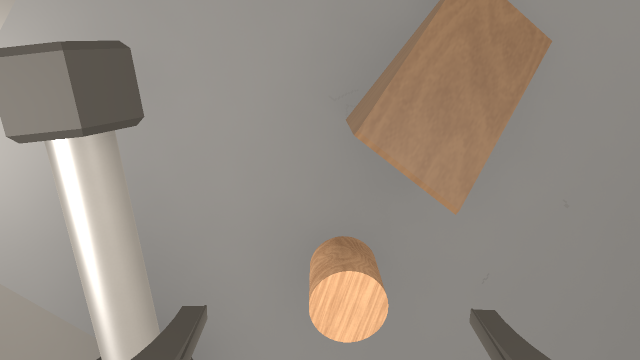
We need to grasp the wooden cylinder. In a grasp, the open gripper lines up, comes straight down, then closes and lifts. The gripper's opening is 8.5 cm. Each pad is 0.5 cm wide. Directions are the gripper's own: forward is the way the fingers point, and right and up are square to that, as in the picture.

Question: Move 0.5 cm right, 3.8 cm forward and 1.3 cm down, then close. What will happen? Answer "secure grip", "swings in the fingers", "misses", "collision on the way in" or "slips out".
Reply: secure grip
